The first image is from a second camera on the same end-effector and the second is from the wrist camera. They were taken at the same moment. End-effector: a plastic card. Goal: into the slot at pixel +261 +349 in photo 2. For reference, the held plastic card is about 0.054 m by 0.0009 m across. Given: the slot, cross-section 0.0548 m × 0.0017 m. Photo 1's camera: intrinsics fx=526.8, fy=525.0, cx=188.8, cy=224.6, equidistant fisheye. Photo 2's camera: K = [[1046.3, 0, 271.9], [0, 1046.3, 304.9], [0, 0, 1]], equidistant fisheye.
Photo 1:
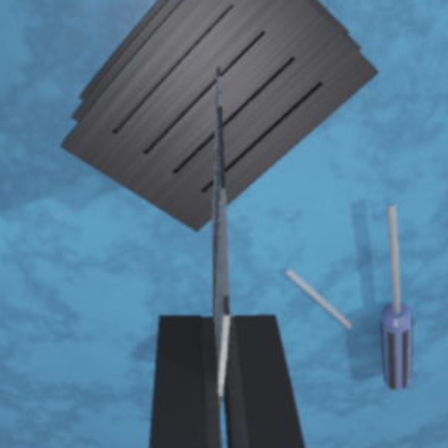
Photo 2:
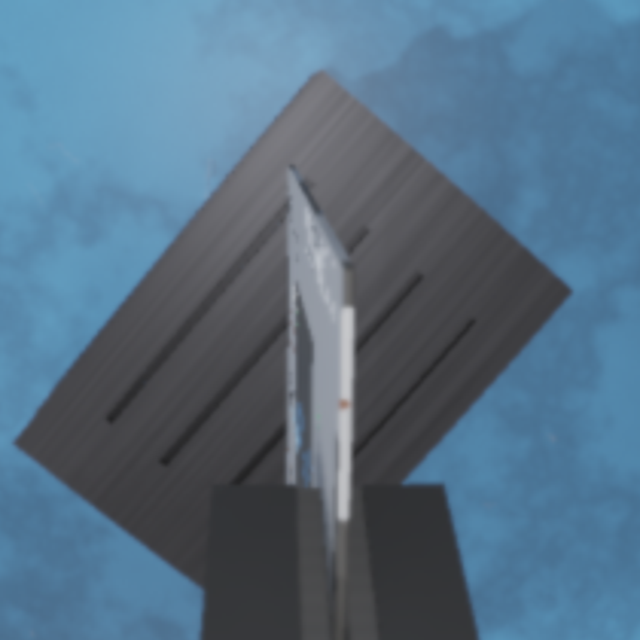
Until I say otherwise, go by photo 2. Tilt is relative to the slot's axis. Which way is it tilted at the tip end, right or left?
left
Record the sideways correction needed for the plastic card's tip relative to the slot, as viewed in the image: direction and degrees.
Right, 2°
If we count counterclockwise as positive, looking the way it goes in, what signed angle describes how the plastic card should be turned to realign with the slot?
-40°
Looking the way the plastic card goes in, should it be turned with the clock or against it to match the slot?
With it
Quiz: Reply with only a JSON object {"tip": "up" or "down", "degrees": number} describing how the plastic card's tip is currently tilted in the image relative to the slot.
{"tip": "up", "degrees": 2}
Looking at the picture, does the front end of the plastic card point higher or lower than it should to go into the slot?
higher
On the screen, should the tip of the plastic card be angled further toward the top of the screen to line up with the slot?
No
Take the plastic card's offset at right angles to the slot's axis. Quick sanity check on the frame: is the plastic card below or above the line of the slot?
Above
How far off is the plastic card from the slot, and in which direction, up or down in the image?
5.1 mm up
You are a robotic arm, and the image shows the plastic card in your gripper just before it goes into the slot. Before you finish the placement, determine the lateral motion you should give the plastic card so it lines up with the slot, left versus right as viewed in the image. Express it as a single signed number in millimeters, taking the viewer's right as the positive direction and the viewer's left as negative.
-4.7 mm
